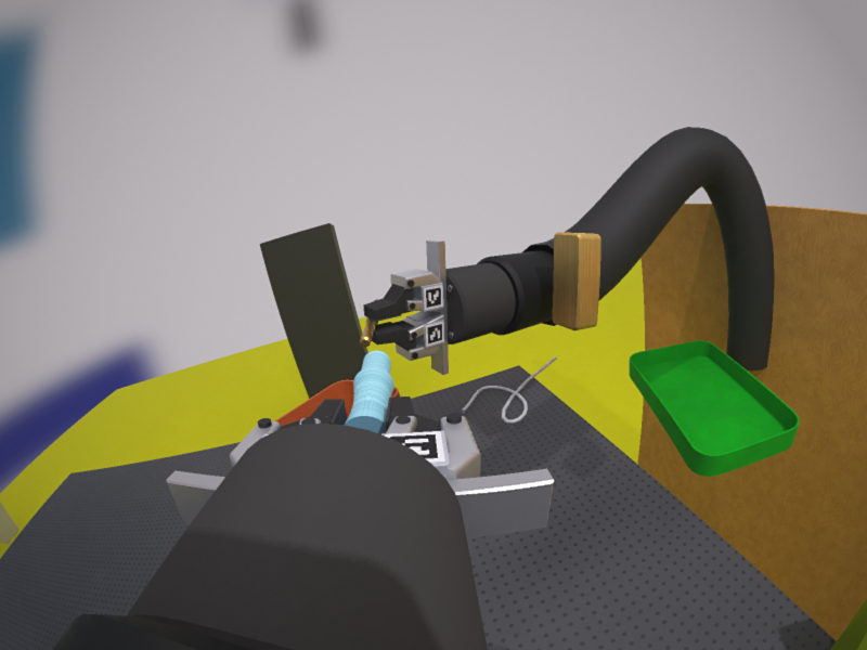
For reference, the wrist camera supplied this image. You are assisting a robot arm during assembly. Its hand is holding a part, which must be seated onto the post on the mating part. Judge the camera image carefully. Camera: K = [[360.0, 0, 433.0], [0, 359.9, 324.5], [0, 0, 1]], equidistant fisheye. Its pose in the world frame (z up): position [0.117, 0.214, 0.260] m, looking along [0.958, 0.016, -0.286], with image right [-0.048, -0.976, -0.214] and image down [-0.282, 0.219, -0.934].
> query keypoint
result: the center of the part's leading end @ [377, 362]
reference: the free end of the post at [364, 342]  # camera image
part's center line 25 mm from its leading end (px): [373, 389]
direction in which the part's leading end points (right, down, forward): [-0.07, -0.36, 0.93]
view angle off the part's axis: 27°
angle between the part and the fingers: 10°
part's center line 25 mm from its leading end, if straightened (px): [372, 387]
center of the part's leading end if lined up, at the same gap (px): [357, 364]
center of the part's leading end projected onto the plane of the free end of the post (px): [381, 341]
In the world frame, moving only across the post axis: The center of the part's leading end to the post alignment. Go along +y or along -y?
+y
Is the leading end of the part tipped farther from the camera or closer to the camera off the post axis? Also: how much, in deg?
2° closer
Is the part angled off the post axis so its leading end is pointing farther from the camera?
no
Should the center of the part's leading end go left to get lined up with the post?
yes
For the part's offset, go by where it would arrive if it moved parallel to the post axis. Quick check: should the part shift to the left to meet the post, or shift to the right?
It should shift to the left.
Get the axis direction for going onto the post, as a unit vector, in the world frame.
[1.00, 0.00, 0.04]
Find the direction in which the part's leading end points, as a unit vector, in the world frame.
[1.00, 0.01, 0.08]
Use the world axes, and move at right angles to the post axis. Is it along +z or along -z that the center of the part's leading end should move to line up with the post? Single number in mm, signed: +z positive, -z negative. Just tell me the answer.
1.4
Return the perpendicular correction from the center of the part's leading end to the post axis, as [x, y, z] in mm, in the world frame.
[0.0, 9.6, 1.4]
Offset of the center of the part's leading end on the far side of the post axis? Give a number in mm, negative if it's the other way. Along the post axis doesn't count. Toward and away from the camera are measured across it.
-3.6
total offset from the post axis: 9.7 mm
